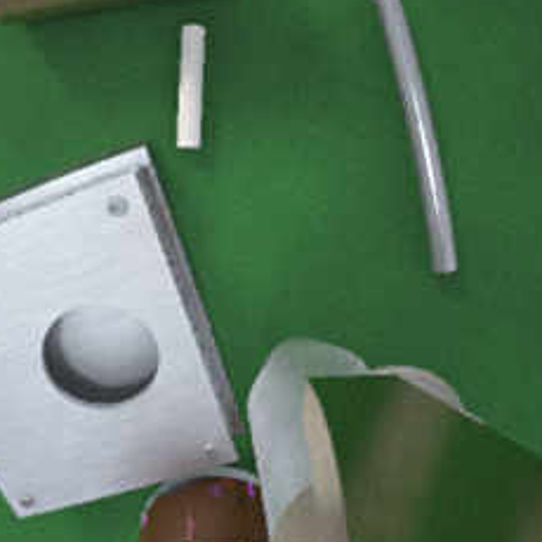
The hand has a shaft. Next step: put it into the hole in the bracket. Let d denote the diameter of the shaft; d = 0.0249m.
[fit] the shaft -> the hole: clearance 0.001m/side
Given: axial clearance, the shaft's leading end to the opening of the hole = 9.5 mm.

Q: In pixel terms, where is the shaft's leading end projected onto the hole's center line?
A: [95, 379]

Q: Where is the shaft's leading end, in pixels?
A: [299, 369]

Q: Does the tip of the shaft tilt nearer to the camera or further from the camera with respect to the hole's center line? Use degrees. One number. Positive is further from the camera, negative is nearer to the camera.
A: 2

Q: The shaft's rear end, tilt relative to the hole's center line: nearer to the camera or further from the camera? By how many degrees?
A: 2° nearer

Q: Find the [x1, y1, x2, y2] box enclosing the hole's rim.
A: [41, 303, 159, 409]

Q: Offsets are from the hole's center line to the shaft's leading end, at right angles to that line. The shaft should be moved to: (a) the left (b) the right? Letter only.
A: a

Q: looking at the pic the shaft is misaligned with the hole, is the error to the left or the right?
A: to the right

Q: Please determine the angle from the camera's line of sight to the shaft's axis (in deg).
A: 29

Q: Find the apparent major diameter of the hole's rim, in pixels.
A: 119

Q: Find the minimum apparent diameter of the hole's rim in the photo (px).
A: 105

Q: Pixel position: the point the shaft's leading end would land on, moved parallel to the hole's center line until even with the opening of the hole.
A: [290, 349]

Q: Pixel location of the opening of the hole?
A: [99, 359]

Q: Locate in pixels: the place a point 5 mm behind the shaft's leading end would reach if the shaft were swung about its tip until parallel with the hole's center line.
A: [304, 380]
